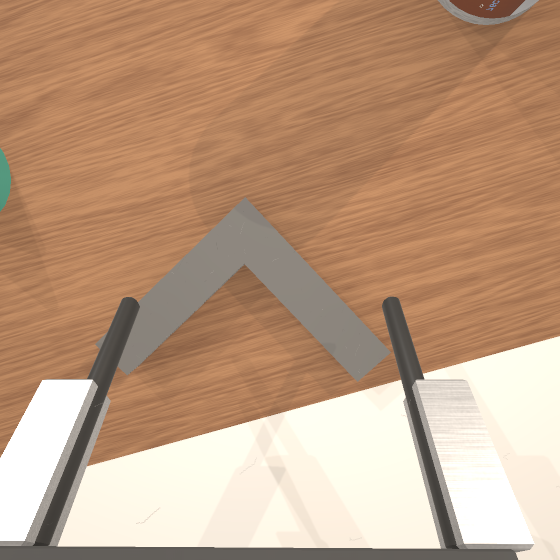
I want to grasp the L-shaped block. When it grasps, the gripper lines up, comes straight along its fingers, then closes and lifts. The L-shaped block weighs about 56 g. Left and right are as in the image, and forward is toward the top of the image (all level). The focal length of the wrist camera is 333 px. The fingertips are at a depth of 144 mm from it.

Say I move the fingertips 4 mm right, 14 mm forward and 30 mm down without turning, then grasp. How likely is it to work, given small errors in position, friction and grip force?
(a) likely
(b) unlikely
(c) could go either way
b

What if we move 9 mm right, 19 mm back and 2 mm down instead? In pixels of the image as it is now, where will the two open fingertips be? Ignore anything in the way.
(162, 343) and (398, 343)

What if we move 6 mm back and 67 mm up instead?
(18, 377) and (466, 378)
